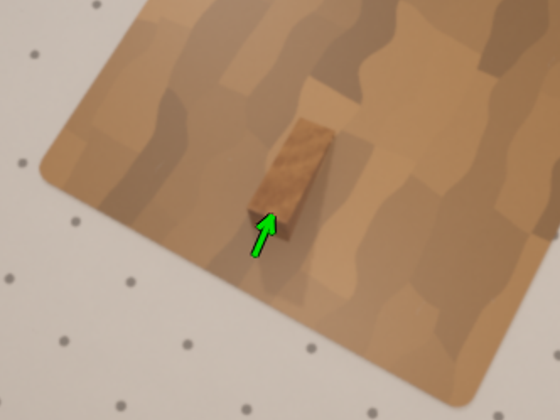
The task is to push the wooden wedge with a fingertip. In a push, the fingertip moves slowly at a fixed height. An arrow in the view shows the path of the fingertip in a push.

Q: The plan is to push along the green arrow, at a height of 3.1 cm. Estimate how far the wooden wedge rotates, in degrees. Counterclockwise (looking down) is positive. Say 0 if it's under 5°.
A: 0
